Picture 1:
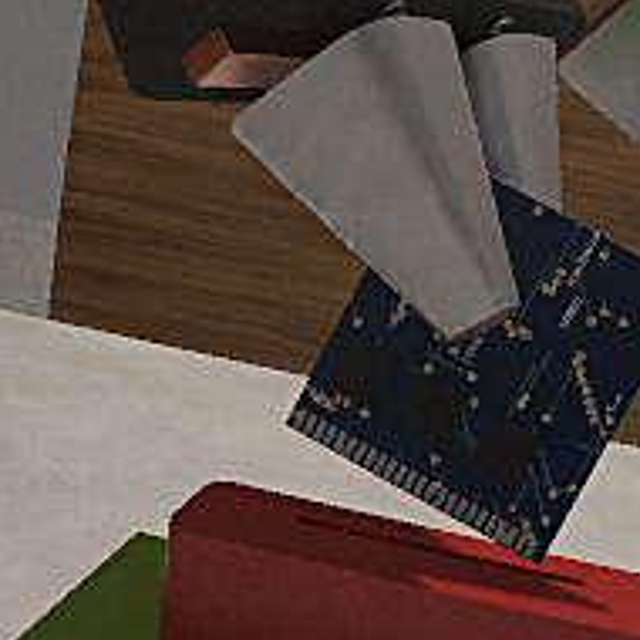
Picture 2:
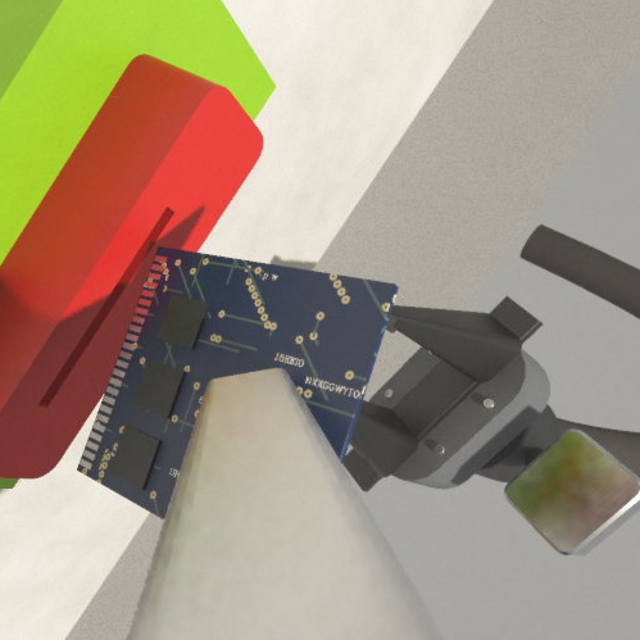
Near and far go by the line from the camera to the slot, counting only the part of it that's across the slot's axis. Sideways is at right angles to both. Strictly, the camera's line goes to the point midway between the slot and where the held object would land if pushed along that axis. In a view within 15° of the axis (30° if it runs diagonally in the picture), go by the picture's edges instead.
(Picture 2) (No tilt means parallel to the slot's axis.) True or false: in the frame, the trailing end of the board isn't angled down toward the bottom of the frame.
True

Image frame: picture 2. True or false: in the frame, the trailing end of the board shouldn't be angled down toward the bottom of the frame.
False

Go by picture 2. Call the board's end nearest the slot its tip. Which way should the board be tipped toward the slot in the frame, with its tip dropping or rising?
rising

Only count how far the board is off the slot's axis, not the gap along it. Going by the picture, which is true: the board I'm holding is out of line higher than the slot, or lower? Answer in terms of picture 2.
lower

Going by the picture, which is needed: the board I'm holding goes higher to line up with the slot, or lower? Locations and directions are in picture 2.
higher

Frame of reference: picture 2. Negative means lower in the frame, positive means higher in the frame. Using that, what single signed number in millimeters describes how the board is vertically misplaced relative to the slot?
-6 mm

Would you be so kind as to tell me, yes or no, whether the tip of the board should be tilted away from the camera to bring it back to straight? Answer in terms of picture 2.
No

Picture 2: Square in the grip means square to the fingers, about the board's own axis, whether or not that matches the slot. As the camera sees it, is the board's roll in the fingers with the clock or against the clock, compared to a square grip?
against the clock

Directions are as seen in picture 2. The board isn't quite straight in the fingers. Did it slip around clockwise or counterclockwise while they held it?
It slipped around counterclockwise, 22 degrees.

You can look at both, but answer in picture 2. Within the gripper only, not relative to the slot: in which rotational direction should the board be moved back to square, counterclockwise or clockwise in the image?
Clockwise
